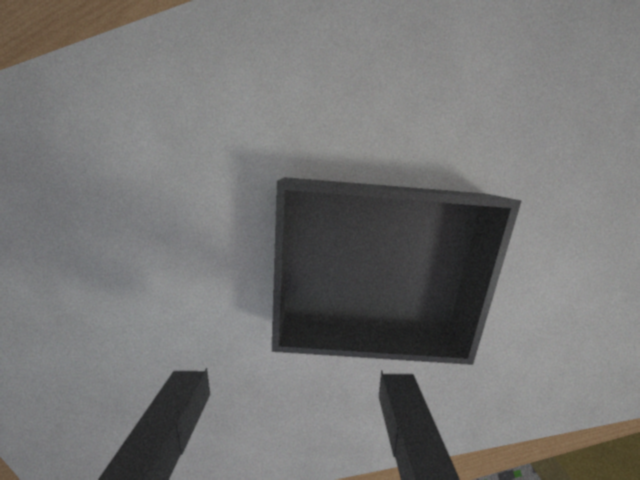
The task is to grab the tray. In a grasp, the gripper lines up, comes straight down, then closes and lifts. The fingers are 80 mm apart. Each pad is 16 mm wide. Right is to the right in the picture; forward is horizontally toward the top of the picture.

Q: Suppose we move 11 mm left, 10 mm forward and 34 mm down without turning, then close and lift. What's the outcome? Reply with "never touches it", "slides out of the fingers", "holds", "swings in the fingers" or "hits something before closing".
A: holds
